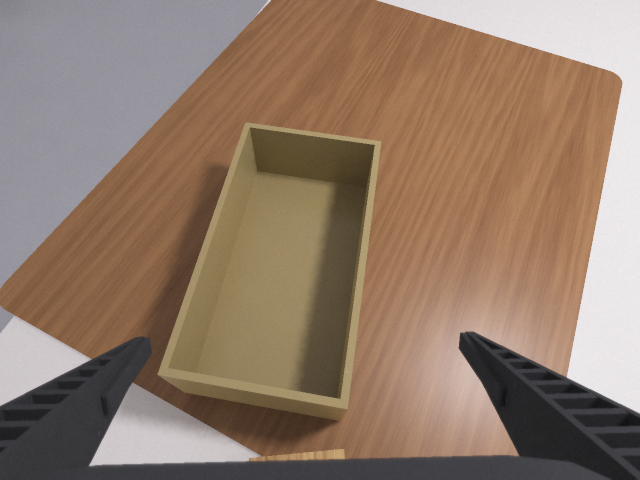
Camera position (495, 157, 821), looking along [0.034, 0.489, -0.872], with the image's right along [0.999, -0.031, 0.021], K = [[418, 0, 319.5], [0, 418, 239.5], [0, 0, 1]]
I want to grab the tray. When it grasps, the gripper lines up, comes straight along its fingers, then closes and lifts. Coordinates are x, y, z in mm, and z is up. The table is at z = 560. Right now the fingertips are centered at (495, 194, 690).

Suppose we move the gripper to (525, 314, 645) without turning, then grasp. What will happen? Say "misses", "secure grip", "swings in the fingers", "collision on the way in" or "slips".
misses

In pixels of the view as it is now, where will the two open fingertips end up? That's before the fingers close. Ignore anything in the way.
(269, 147) and (444, 146)

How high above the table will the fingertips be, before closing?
85 mm

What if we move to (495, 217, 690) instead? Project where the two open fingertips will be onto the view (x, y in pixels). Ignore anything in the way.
(163, 276) and (445, 273)

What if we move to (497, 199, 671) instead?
(175, 343) and (444, 339)
